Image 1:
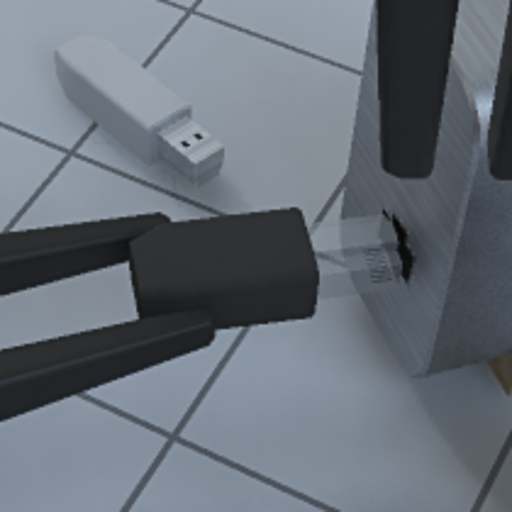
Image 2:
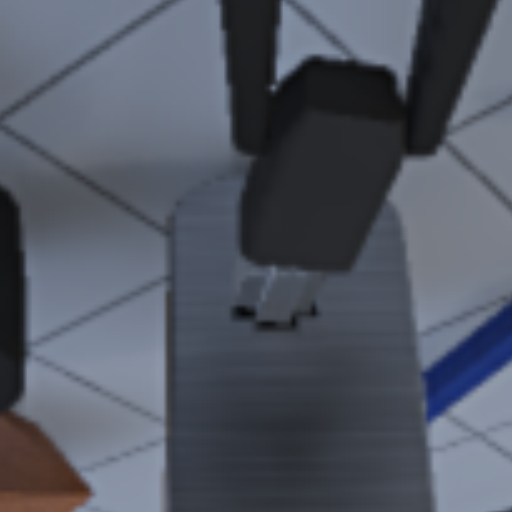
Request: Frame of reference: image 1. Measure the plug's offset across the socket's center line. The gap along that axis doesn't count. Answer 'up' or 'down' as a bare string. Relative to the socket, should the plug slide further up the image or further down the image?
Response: up
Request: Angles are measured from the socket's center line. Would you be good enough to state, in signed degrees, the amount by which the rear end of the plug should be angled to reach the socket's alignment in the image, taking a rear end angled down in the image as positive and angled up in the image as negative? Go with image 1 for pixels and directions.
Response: +7°
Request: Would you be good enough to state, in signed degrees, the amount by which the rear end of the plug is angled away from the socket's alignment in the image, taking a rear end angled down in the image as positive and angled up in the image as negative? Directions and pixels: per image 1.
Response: -7°
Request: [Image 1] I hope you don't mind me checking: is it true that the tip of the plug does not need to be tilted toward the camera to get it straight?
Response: Yes
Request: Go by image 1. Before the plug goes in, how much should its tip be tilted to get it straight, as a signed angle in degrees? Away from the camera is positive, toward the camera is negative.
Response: +7°
